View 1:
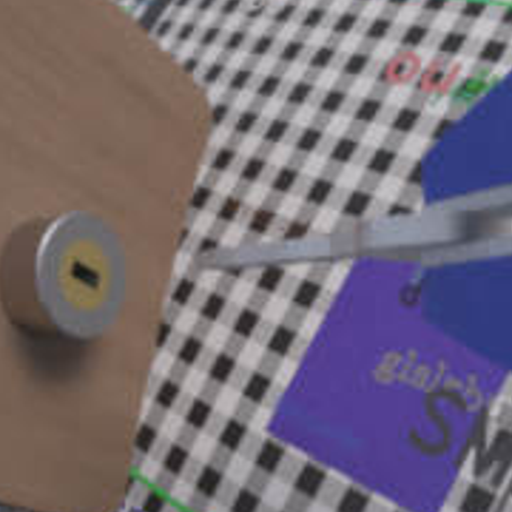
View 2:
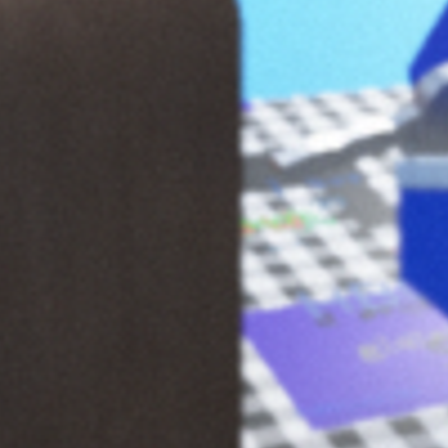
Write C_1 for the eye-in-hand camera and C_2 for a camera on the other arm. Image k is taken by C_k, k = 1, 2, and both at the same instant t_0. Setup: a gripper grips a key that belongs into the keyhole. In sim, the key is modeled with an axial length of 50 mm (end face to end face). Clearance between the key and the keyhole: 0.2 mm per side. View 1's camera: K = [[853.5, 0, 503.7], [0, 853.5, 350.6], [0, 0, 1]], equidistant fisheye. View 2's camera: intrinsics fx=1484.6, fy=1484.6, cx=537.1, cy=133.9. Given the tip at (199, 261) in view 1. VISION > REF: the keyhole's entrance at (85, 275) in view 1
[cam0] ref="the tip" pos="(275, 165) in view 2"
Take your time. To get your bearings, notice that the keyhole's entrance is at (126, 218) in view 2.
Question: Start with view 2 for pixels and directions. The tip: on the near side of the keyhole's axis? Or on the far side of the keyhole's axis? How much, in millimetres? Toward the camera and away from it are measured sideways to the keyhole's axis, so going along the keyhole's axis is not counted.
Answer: 0 mm

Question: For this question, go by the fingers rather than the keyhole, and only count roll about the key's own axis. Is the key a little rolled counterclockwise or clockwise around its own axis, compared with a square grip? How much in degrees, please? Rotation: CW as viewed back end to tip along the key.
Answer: 0°

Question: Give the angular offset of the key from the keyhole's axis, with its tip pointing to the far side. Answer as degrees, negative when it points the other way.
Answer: -1

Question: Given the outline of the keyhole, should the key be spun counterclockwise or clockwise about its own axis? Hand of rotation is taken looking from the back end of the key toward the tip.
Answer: clockwise

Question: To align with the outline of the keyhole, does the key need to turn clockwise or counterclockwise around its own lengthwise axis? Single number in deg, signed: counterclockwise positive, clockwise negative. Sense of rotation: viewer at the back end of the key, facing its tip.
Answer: -19

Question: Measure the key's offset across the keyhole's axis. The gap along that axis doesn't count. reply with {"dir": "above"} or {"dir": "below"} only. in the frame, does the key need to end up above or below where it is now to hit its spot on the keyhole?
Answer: {"dir": "below"}
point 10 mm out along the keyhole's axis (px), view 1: (124, 271)
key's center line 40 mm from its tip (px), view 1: (433, 238)
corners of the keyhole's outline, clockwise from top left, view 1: (74, 259), (100, 274), (95, 290), (69, 275)
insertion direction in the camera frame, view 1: [-0.95, 0.01, 0.33]
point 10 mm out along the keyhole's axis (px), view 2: (183, 201)
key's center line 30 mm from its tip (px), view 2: (408, 124)
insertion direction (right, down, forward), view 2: [-0.64, 0.21, -0.73]
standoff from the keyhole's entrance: 28 mm
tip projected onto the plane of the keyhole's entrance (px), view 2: (125, 209)
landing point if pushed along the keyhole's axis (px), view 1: (80, 271)

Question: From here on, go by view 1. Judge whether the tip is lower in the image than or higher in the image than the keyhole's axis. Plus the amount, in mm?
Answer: higher, 1 mm
